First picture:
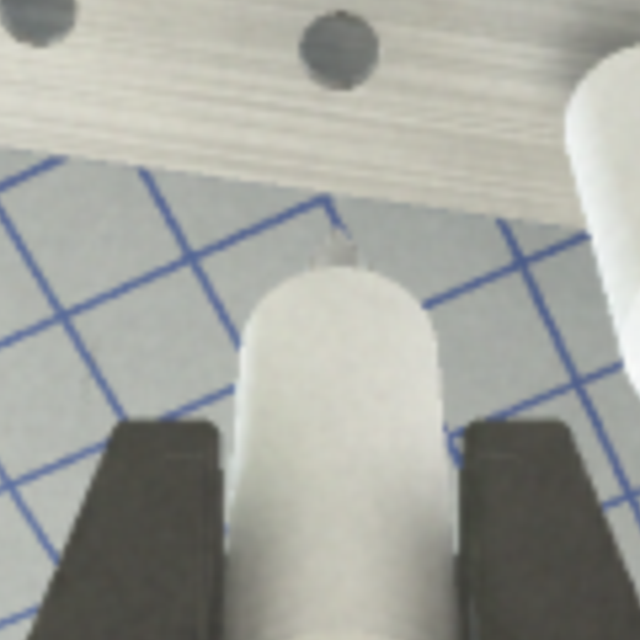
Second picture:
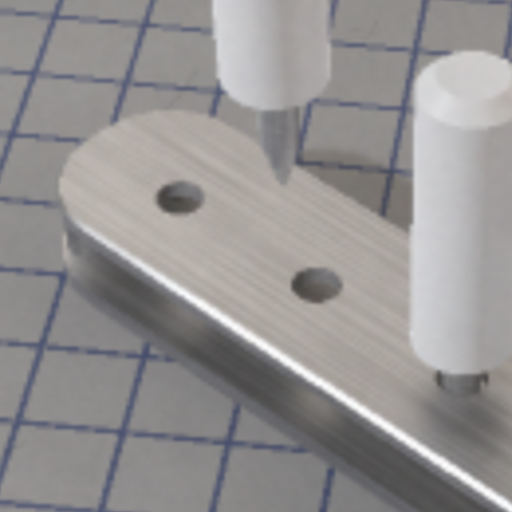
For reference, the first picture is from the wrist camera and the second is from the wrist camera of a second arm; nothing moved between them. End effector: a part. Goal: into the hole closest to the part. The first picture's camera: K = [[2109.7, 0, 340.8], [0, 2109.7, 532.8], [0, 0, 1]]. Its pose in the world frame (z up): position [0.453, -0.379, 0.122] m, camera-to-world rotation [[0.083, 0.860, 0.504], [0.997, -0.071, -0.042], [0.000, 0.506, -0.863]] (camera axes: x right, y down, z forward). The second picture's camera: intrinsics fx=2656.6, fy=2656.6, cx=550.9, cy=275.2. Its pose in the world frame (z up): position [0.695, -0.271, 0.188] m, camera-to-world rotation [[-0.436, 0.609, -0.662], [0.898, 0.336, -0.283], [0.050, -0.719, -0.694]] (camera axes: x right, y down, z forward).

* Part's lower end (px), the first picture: (338,232)
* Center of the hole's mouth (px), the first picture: (339,51)
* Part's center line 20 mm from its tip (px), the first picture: (339,379)
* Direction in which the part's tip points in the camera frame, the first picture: [0.00, -0.56, 0.83]
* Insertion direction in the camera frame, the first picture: [0.00, -0.51, 0.86]
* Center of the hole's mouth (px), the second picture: (316,284)
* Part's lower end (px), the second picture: (283,185)
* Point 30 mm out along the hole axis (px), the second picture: (313,89)
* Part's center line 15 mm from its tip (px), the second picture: (276,85)
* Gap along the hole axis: 20 mm
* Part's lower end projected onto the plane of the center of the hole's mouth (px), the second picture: (286,314)
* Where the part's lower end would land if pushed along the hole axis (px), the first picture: (338,129)

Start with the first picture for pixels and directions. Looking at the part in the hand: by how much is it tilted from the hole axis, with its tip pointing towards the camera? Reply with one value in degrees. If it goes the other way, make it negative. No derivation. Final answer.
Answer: 3

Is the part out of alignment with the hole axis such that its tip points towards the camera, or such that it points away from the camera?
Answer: Towards

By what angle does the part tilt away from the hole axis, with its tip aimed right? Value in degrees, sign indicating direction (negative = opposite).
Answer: 0

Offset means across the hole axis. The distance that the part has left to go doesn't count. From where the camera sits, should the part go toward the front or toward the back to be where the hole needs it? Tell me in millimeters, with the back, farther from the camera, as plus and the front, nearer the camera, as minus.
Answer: -6 mm

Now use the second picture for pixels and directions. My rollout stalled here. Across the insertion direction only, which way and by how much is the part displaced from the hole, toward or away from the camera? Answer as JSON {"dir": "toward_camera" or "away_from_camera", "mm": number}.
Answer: {"dir": "toward_camera", "mm": 5}

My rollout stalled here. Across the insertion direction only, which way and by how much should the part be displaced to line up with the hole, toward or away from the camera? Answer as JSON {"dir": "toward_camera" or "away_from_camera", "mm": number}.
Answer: {"dir": "away_from_camera", "mm": 5}

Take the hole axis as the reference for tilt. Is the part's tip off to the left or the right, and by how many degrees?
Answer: The right, 2°

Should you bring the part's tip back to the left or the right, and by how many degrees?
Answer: The left, 2°

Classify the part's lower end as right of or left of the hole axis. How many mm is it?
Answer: Left, 4 mm

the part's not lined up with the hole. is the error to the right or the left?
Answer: to the left
